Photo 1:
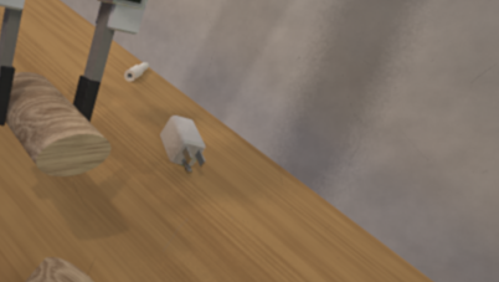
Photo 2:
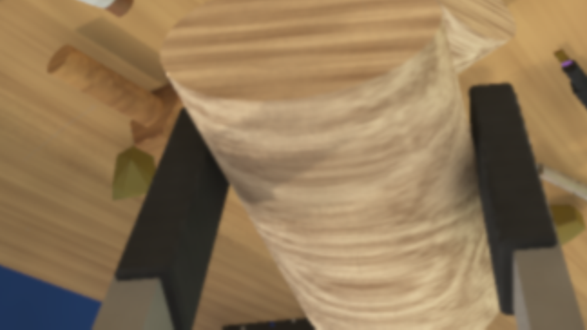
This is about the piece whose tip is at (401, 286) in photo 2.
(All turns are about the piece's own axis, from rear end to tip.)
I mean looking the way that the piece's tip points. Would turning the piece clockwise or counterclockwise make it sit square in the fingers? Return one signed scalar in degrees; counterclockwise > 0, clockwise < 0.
8

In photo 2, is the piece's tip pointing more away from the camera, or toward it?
Away
